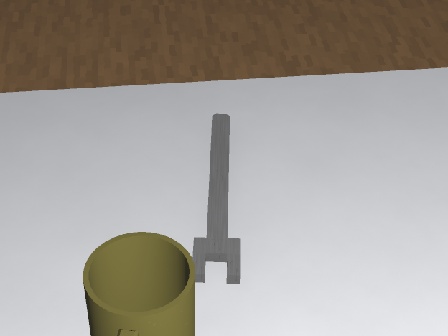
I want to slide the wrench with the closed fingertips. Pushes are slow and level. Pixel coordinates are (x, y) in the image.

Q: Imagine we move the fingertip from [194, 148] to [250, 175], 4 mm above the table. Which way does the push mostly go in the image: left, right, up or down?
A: right

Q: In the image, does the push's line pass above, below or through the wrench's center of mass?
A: Above it

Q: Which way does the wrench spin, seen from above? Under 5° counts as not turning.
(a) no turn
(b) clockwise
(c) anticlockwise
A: b
